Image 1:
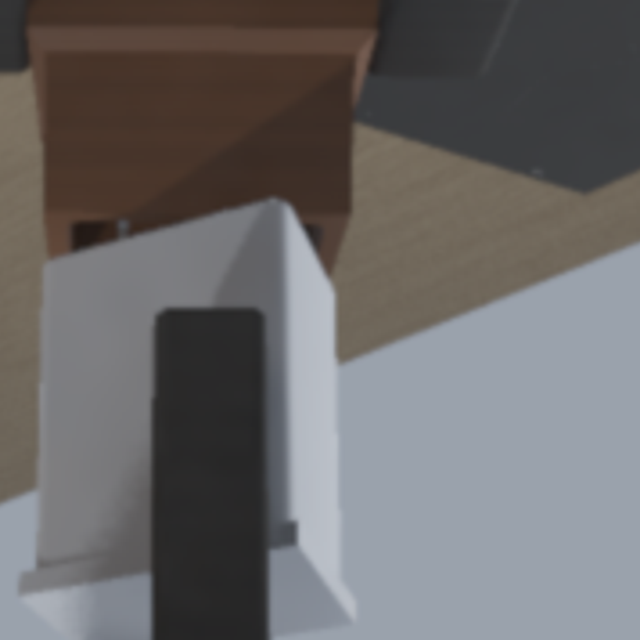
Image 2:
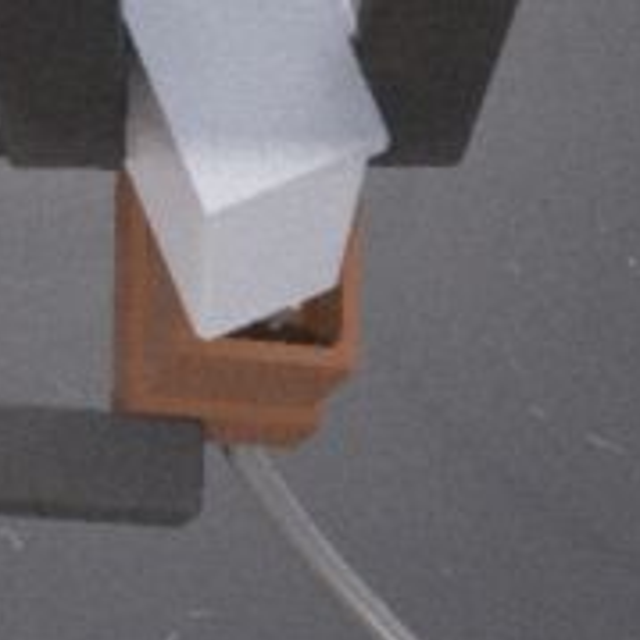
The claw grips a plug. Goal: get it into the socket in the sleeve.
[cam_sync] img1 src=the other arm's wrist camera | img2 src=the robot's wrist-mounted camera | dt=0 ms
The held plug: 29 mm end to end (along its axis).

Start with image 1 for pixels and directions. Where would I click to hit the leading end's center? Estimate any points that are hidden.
(189,279)
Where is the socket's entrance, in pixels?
(192,255)
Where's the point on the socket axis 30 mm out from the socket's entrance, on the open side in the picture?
(183,608)
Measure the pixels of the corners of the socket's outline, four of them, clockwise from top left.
(64,220), (326,223), (307,287), (71,284)
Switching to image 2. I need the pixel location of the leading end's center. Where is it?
(229,213)
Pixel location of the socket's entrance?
(272,233)
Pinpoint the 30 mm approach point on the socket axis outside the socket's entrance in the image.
(391,81)
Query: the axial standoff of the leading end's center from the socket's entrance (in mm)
3.9 mm
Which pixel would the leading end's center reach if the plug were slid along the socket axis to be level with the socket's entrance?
(217,230)
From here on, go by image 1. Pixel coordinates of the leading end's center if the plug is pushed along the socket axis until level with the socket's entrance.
(190,230)
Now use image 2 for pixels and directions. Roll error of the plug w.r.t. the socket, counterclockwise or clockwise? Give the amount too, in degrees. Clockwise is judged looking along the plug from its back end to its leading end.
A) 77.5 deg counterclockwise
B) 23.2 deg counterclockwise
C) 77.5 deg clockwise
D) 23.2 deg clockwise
B
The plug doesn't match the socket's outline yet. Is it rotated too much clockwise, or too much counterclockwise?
It's rotated too much counterclockwise.
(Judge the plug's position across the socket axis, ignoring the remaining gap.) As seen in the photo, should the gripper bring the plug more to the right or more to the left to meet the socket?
It should bring it more to the right.
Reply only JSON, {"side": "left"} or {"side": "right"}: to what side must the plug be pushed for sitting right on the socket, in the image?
{"side": "right"}
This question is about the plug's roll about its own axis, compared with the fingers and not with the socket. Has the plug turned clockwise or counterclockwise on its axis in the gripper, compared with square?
Counterclockwise
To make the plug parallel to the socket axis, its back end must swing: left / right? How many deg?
Right, 15.1 deg
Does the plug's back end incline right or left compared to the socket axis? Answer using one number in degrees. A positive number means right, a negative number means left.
-15.1
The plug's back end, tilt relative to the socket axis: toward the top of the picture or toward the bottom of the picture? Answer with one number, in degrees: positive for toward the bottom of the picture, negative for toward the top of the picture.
-1.1
